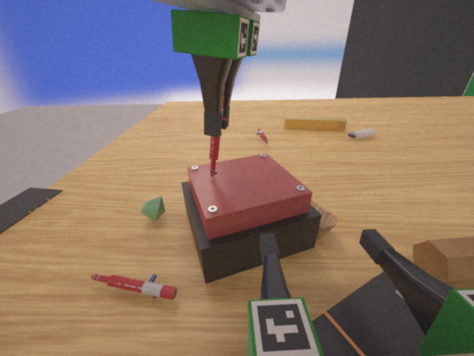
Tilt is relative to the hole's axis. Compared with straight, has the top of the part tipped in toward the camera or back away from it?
It has tipped 4.8 degrees back away from the camera.
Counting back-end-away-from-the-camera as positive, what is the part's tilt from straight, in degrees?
4.8 degrees
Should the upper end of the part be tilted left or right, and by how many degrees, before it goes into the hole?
Left, 9.0 degrees
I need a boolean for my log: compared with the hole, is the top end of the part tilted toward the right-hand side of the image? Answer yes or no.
yes
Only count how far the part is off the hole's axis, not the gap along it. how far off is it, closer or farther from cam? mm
closer, 5 mm
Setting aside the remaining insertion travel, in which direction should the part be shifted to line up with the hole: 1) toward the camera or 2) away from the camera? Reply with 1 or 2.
2
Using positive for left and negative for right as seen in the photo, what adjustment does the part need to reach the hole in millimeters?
-2 mm
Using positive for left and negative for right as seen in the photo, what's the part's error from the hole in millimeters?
+2 mm
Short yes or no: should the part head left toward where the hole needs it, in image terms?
No
